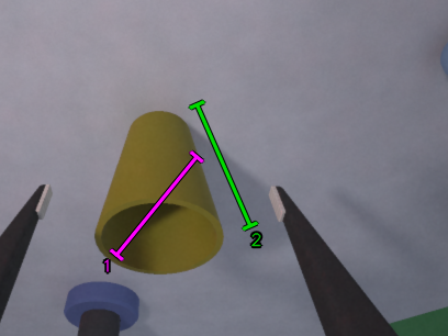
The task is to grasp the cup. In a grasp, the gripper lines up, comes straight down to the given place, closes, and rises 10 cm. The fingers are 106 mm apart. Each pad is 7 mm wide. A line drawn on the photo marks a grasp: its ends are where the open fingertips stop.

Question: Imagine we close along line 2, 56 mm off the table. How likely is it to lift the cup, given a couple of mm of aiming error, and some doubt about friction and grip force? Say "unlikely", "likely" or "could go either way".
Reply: unlikely
